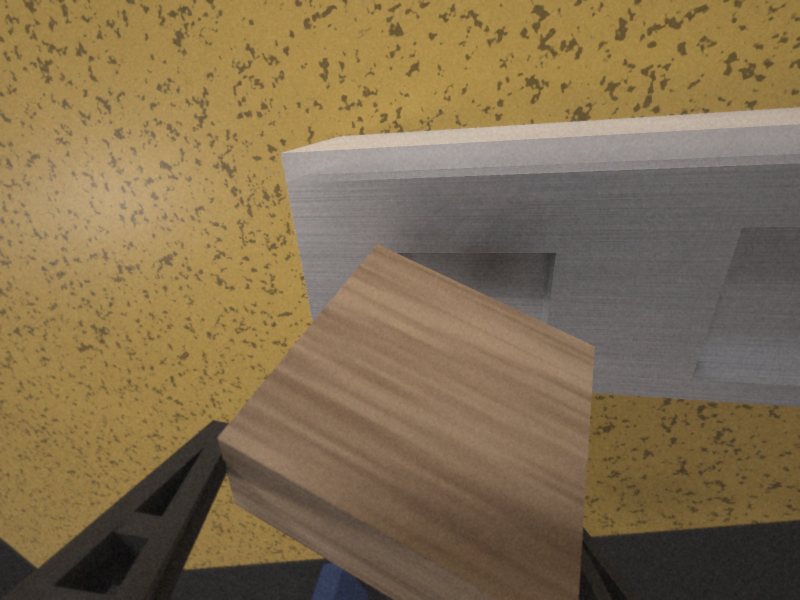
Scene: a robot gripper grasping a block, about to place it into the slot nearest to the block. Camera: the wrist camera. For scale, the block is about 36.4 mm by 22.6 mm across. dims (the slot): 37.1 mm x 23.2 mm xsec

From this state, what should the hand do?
Tilt the block's tail end 12° to the right and 14° nearer to the camera, pivoting on its leading end. Roll it 22° anticlockwise, as seen from its tail end. Move the block 1 mm to the left and 2 mm further from the camera. Then slide it straight in.
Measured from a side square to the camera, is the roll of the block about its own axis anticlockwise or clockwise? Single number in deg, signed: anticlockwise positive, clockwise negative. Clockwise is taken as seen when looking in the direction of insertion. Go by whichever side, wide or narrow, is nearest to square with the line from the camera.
-4
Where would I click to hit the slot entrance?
(457, 304)
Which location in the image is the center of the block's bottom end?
(457, 336)
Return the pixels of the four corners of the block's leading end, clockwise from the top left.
(377, 243), (594, 346), (525, 414), (356, 328)
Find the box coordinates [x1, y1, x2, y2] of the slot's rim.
[368, 252, 555, 353]
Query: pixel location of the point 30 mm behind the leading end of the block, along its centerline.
(387, 502)
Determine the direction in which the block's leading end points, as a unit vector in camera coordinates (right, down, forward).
[0.40, -0.61, 0.69]
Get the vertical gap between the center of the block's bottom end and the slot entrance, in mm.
16 mm
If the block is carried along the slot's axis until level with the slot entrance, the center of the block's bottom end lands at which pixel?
(461, 295)
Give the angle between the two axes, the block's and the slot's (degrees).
18°
